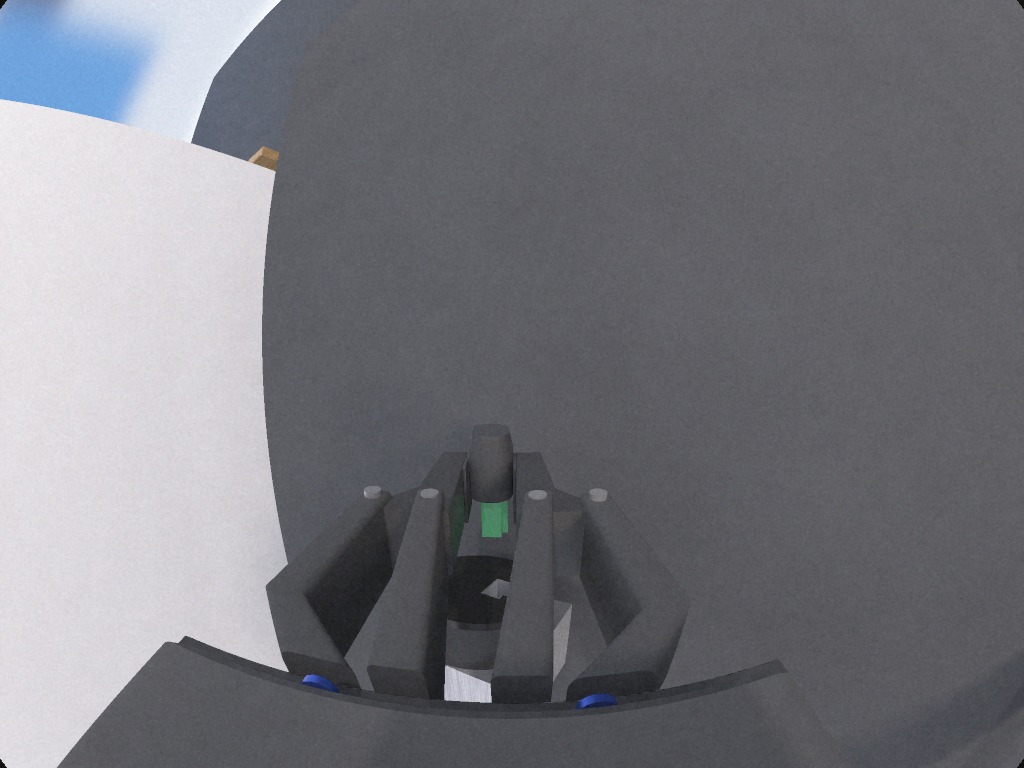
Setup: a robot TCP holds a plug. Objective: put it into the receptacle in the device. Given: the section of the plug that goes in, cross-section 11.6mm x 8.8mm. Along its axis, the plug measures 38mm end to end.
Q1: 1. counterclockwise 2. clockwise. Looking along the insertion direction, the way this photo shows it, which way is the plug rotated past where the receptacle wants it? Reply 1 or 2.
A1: 1

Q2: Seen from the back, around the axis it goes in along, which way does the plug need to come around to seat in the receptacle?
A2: Clockwise
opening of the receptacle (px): [498, 588]
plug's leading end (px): [492, 529]

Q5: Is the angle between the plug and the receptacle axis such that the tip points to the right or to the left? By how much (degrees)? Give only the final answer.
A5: right, 2°

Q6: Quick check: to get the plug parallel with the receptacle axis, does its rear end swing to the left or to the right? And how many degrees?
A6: right, 2°

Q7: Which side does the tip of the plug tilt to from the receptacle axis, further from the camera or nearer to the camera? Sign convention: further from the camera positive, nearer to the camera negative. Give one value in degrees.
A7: 8
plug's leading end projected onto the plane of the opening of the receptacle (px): [491, 592]
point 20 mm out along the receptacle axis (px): [499, 544]

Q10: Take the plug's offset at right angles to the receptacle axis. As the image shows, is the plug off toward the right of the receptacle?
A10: No

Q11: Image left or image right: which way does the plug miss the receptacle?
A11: Image left
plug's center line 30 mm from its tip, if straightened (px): [494, 448]
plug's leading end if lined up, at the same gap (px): [499, 525]

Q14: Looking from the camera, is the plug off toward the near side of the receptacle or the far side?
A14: Near side

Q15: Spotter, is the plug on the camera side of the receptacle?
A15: Yes
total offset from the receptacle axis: 4 mm
